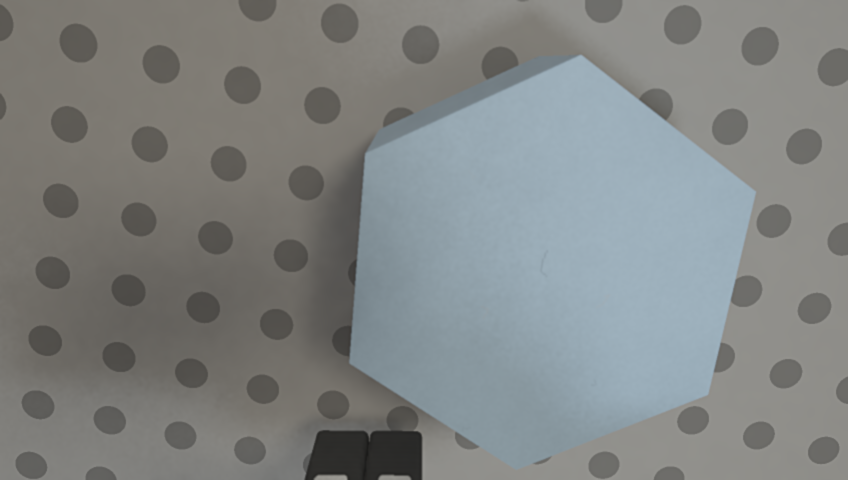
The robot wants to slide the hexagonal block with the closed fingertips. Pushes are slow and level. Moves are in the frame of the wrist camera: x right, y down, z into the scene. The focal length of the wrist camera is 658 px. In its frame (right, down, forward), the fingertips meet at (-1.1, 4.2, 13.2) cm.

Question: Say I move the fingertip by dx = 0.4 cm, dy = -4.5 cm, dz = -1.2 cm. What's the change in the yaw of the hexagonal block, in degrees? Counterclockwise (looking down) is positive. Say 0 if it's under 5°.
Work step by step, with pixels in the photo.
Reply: The push goes from (369, 449) to (384, 222).
In the photo, it goes mostly up.
The center of mass is at (528, 249). Projected to the push's height, it's at (525, 244).
The push's line passes left of the center of mass.
Pushing up, left of the center of mass, turns it clockwise.
Answer: -35
